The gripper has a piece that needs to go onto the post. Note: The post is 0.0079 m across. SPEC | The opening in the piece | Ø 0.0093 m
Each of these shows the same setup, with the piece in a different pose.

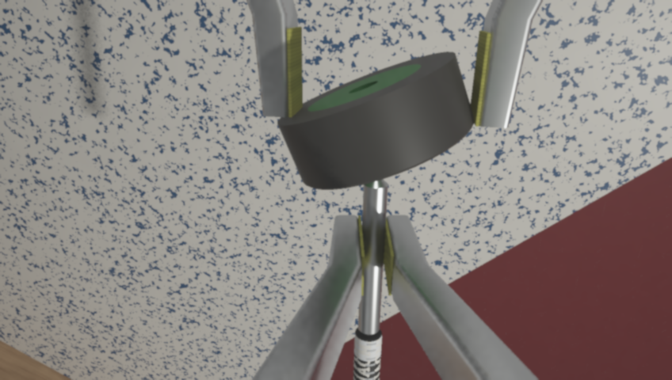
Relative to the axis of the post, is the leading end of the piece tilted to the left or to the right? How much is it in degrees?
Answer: 22° right

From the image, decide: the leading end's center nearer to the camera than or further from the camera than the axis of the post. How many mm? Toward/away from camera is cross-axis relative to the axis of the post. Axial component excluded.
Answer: 1.0 mm nearer
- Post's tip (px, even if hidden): [376, 178]
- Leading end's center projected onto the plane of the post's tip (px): [383, 180]

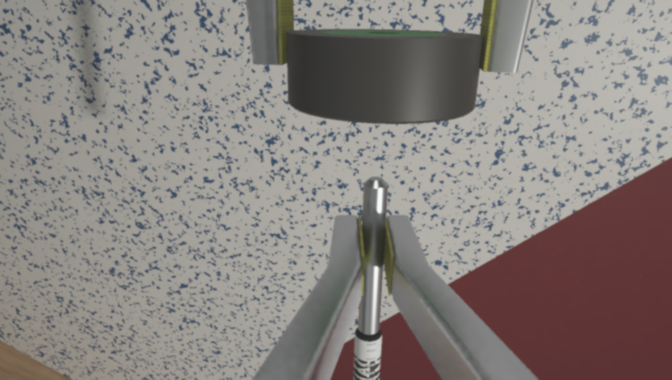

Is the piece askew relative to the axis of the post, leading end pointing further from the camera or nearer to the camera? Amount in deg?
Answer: 0°

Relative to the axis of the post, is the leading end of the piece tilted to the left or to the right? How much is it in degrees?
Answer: 0°

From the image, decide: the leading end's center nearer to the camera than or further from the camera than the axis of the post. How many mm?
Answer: 0.0 mm
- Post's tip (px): [376, 178]
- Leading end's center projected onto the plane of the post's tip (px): [376, 178]

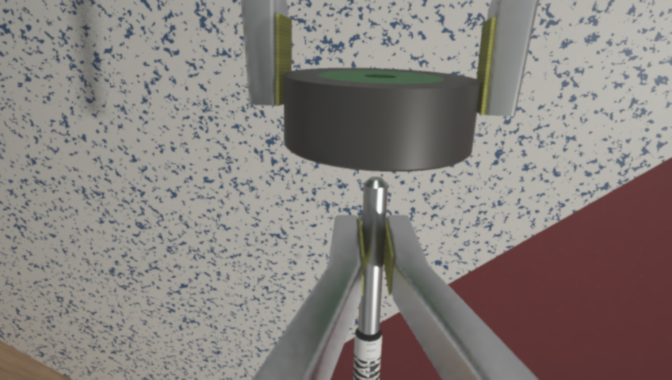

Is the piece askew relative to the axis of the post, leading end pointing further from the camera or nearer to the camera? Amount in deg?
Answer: 2° nearer

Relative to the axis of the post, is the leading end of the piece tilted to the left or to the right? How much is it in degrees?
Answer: 1° left

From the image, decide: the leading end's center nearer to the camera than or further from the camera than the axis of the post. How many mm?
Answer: 5.5 mm nearer
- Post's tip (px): [376, 178]
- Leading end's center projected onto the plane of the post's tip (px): [374, 184]
